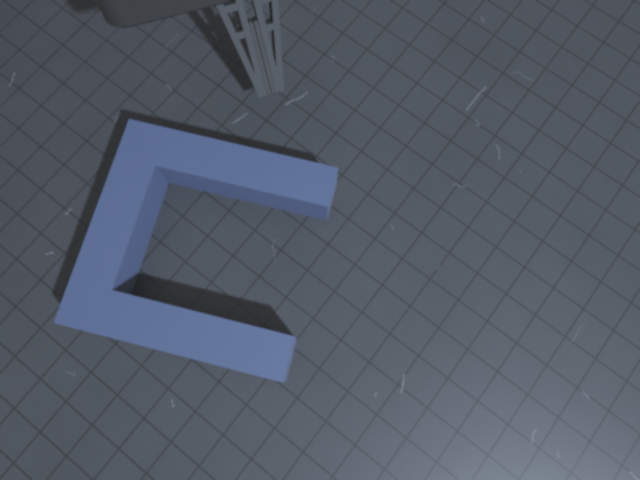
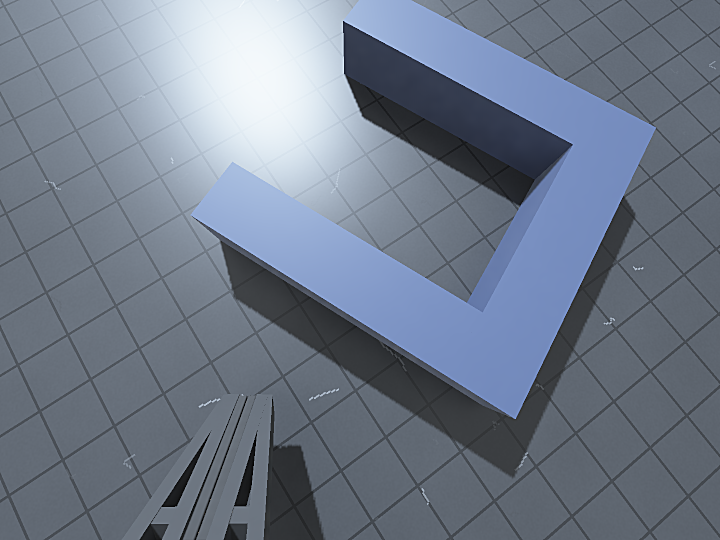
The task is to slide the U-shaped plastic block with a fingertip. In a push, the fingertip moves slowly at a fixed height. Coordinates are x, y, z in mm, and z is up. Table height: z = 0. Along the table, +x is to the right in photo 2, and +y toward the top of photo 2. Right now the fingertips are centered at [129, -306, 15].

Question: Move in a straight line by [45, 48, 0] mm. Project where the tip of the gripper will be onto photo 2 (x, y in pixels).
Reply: [426, 219]

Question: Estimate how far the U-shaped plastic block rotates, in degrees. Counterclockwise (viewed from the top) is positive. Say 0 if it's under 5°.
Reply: 0

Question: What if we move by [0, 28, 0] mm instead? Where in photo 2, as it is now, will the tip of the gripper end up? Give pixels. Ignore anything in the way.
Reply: [256, 290]

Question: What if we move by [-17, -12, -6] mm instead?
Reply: [183, 450]
